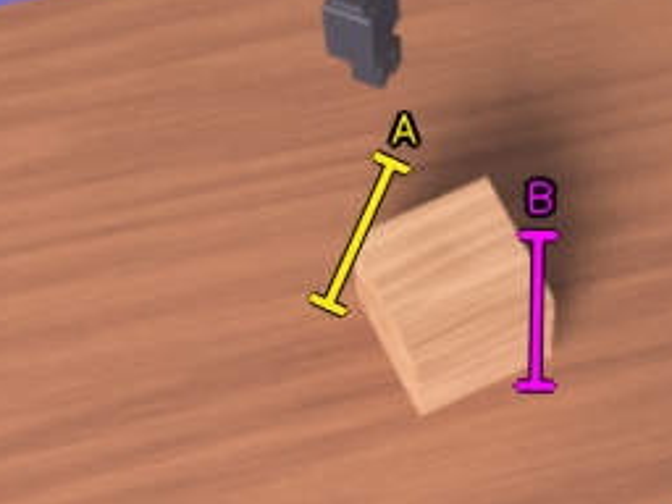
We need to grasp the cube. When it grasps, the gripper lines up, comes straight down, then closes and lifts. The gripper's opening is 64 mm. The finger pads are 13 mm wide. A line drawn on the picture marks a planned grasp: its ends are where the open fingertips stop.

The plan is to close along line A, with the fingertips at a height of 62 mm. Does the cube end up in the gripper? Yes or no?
No
